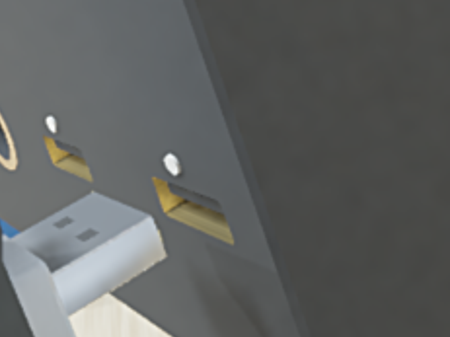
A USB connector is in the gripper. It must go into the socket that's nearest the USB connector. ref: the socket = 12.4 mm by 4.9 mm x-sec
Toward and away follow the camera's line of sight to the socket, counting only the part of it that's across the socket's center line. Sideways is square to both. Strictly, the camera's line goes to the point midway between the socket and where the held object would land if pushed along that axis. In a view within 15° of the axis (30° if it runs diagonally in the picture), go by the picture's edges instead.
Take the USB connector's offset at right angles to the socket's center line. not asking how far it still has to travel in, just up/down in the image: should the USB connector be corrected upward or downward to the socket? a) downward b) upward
a
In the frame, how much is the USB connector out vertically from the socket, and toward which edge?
2 mm, toward the top edge
